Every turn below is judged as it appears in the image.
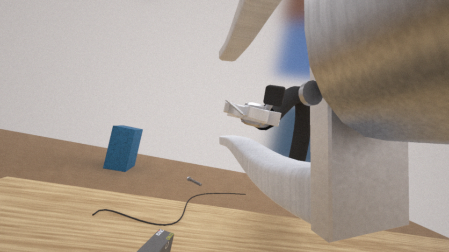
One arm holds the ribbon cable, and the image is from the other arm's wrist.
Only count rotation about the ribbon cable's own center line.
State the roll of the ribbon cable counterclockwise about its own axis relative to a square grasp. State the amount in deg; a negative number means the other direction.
-29
